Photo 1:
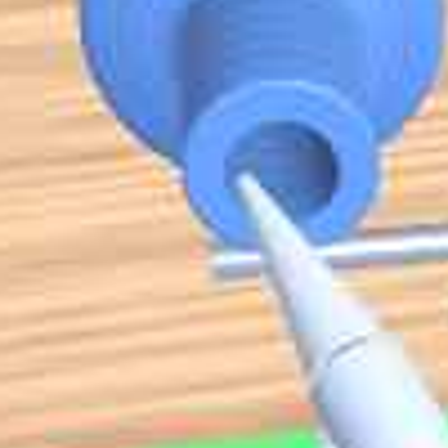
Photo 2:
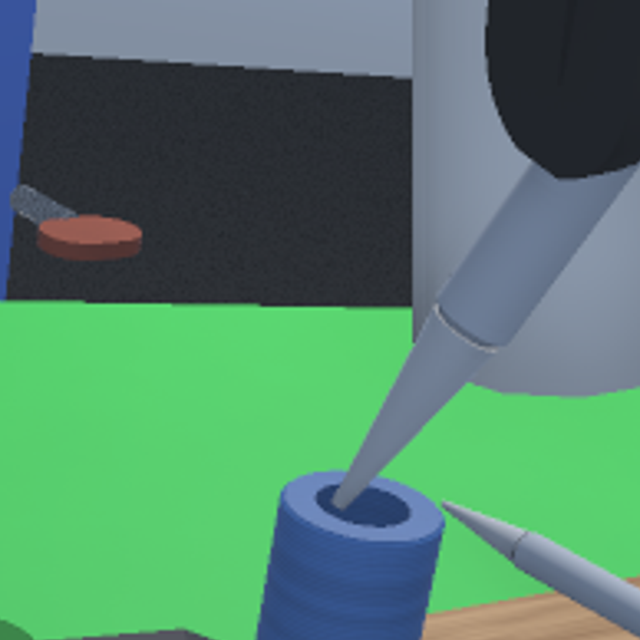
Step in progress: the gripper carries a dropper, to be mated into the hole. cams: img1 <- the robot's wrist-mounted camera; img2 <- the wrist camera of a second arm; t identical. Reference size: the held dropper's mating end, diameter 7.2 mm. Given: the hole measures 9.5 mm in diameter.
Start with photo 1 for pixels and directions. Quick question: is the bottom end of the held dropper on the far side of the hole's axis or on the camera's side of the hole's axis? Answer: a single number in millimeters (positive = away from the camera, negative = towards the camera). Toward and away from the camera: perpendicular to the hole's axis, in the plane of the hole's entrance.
0.3
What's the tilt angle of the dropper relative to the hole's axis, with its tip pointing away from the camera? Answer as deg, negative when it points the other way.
-14
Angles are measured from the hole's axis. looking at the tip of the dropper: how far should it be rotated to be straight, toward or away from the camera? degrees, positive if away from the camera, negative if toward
+14°
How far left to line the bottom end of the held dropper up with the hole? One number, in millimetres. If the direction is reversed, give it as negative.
-3.1
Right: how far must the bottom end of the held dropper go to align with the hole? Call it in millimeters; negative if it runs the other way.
3.1
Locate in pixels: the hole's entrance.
[282, 173]
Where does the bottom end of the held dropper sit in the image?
[244, 181]
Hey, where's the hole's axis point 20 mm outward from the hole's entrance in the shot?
[296, 309]
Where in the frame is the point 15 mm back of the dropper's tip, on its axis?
[317, 307]
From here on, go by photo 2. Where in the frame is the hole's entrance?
[363, 504]
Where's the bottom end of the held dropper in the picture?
[338, 504]
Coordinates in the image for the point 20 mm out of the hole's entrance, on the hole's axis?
[399, 313]
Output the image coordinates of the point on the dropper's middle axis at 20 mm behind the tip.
[455, 343]
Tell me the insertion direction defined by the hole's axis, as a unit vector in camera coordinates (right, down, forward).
[-0.15, 0.91, 0.39]
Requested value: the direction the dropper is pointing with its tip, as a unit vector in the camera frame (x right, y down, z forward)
[-0.52, 0.76, 0.39]
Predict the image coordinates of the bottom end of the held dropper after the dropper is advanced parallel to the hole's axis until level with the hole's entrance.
[337, 508]
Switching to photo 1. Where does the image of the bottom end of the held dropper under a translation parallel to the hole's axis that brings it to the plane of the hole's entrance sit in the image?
[244, 178]
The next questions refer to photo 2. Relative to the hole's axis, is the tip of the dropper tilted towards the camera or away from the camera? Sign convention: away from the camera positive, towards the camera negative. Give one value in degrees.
1
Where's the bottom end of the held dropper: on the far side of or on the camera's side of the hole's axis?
camera's side
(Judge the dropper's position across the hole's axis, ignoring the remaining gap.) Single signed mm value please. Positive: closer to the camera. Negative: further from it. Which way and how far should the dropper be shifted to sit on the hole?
-2.0
